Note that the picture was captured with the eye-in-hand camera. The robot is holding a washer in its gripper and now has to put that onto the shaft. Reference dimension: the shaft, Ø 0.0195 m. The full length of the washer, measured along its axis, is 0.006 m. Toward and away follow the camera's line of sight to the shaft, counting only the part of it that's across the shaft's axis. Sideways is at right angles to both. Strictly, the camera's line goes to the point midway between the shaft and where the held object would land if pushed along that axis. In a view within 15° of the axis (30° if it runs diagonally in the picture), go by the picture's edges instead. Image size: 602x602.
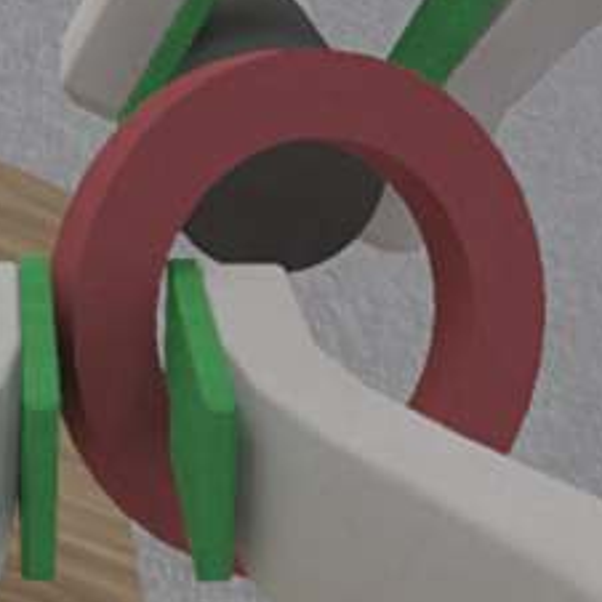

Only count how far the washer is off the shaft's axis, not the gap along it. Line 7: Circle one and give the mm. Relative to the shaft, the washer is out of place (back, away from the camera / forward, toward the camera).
Back, away from the camera, 5.7 mm
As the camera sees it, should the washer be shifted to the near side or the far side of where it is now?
the near side
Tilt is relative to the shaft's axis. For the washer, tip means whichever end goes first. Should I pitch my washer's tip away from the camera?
No.
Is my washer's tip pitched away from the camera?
Yes.
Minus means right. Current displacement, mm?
3.9 mm
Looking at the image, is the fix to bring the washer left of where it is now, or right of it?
The fix is to bring it right.
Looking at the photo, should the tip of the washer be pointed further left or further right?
It should be pointed further right.
